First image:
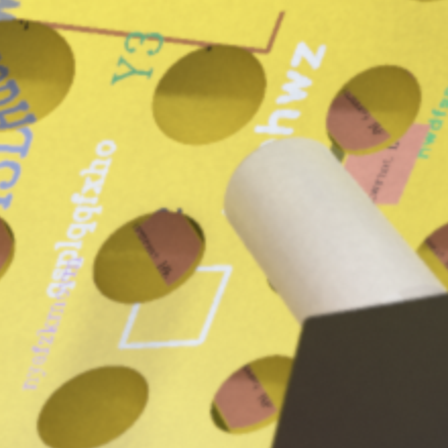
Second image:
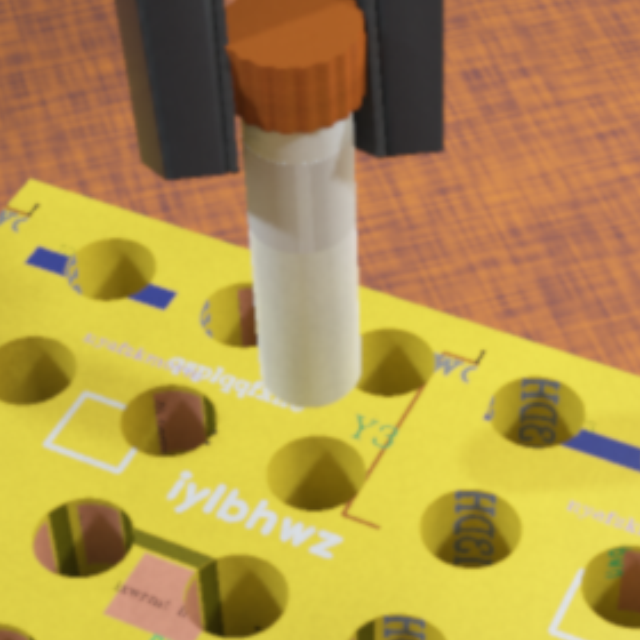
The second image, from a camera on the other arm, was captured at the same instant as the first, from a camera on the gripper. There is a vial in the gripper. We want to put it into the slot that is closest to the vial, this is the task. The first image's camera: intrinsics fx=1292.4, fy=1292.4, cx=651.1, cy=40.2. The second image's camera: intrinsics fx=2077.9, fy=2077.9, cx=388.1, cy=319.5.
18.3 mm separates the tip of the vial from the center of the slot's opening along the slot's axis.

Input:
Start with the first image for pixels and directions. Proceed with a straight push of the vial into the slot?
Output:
Yes. It's lined up and straight, so slide it straight in.
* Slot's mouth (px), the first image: x=210, y=95
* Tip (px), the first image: x=277, y=183
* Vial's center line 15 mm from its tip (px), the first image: x=342, y=268
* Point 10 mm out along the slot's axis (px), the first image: x=245, y=141
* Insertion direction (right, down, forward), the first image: [-0.60, -0.46, 0.65]
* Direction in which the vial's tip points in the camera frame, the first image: [-0.60, -0.47, 0.65]
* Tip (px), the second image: x=311, y=375
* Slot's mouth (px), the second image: x=316, y=473
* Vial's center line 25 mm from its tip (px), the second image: x=302, y=224
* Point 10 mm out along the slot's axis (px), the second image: x=313, y=420
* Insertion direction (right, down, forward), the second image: [0.01, 0.70, 0.71]
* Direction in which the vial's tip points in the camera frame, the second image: [0.01, 0.70, 0.71]
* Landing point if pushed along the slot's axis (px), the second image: x=316, y=473
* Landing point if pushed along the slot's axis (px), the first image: x=210, y=95
